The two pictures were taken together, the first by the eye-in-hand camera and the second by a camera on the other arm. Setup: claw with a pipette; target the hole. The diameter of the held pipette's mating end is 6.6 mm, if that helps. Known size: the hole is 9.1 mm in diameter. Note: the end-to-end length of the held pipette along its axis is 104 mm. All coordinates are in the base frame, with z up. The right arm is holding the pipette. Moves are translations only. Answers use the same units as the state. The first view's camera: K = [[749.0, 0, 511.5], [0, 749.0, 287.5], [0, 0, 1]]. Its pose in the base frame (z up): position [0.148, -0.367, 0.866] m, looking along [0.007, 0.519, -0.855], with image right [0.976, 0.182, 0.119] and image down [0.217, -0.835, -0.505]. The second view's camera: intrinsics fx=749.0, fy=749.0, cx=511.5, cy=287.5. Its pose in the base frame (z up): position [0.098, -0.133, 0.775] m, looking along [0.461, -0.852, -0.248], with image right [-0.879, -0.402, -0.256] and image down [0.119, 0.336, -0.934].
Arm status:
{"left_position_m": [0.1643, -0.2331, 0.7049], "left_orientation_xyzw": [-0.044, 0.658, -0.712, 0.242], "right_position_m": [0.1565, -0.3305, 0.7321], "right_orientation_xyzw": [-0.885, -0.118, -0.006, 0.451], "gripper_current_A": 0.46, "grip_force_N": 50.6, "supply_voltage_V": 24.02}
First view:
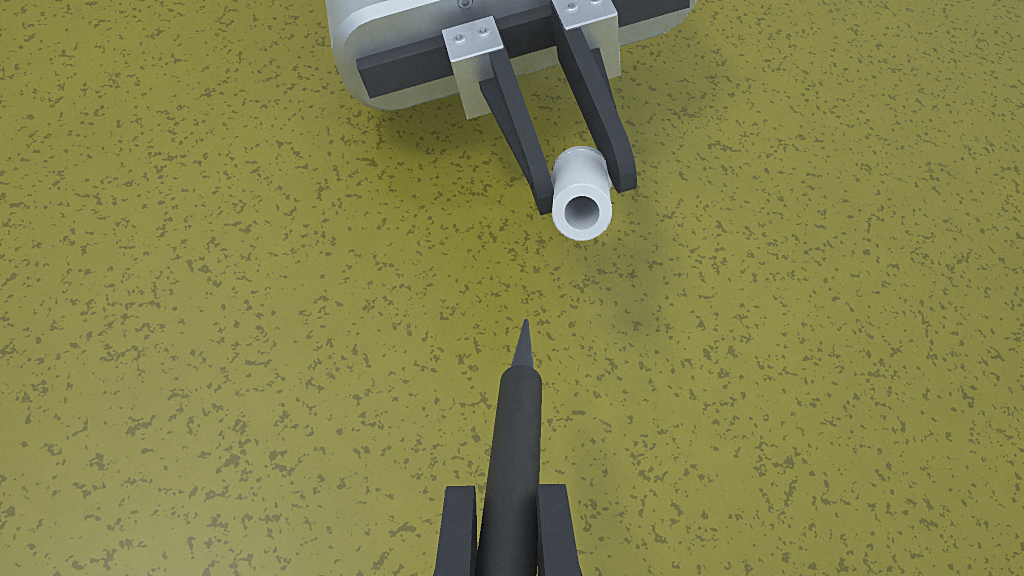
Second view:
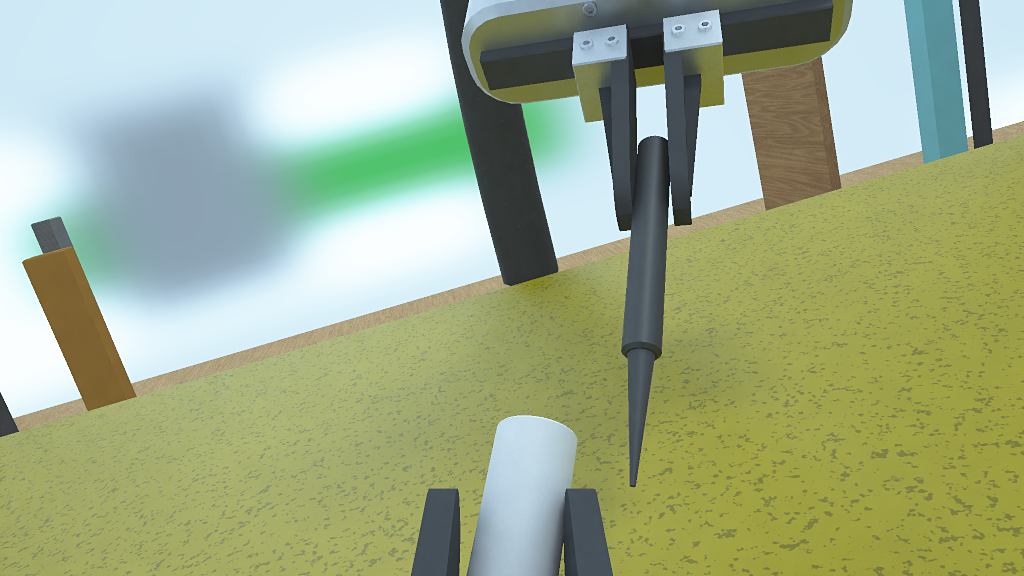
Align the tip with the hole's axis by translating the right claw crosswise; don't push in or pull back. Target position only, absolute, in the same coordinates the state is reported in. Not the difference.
[0.1641, -0.3116, 0.7585]
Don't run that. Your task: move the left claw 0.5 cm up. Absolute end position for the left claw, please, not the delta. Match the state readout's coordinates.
[0.1643, -0.2331, 0.7099]
